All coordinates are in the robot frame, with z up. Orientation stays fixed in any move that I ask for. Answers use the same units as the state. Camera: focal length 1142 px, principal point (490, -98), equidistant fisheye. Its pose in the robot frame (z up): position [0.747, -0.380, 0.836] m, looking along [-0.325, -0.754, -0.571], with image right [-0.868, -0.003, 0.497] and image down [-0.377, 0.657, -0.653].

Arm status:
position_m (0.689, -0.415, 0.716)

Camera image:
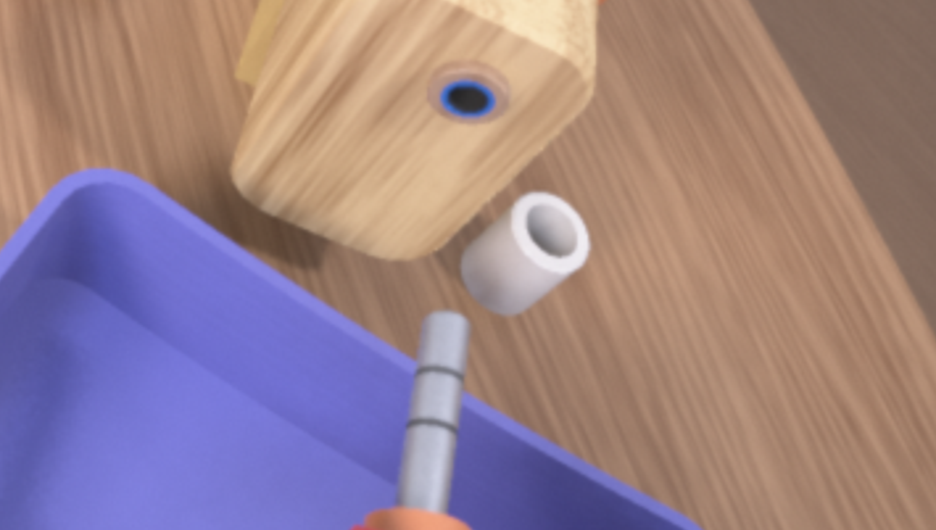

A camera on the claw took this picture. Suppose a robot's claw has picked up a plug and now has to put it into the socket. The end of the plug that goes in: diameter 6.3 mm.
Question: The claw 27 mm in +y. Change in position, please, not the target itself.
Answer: (0.000, 0.027, 0.000)

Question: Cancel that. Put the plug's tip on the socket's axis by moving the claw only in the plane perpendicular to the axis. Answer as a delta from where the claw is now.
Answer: (0.000, 0.000, -0.003)
